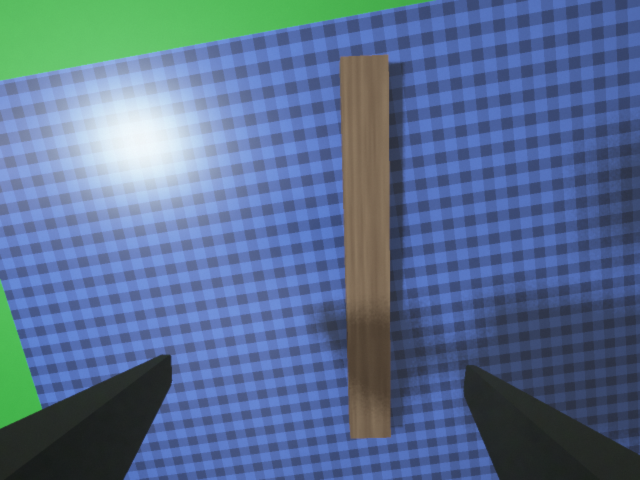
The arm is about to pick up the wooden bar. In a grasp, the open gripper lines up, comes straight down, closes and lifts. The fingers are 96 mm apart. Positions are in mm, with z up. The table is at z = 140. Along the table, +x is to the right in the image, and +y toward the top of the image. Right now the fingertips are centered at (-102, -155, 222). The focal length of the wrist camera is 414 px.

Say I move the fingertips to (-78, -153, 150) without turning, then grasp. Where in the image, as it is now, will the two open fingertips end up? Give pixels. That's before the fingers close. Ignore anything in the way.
(272, 294) and (466, 301)

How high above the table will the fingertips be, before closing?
10 mm

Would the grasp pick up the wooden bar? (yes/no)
yes

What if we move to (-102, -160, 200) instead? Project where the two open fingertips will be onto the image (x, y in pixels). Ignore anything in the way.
(194, 352) and (443, 361)

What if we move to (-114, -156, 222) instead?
(135, 370) and (427, 381)

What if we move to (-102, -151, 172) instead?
(212, 305) and (427, 312)

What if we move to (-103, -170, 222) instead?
(172, 409) and (458, 419)
